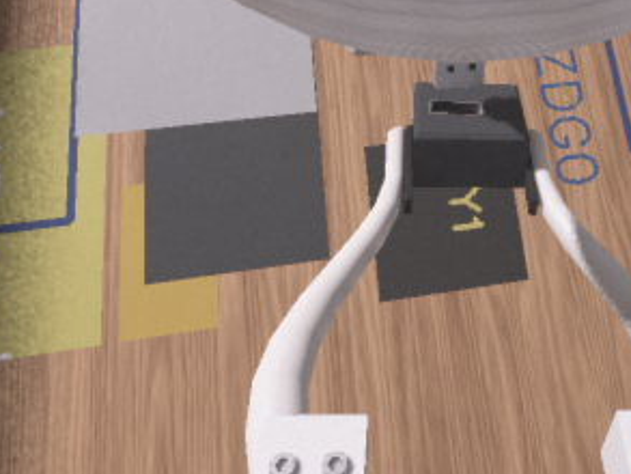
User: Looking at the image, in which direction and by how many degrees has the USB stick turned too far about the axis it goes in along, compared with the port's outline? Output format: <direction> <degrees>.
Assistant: counterclockwise 11

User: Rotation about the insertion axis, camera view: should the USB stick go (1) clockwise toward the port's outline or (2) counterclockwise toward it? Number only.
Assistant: 1

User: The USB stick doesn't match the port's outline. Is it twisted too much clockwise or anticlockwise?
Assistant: anticlockwise
